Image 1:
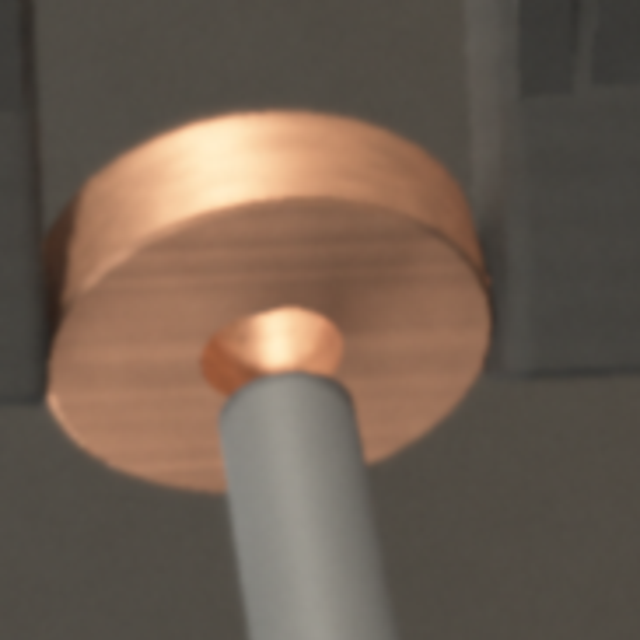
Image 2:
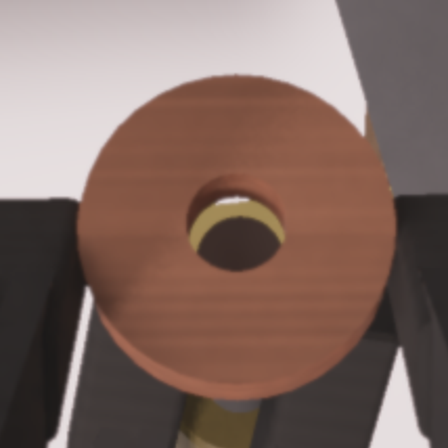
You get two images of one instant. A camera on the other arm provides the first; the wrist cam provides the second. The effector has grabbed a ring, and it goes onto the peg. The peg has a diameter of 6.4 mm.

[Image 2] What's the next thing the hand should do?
It's lined up and straight, so push it straight on.
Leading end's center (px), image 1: (271, 356)
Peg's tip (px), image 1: (286, 414)
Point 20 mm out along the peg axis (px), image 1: (232, 106)
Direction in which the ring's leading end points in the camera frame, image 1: [0.16, 0.75, -0.65]
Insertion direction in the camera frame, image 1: [0.15, 0.75, -0.65]
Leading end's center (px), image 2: (237, 245)
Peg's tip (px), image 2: (240, 259)
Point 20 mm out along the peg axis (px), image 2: (239, 168)
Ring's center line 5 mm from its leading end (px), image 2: (236, 223)
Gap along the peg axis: 3.5 mm
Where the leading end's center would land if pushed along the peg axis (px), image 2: (237, 259)
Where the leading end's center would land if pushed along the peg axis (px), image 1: (282, 415)
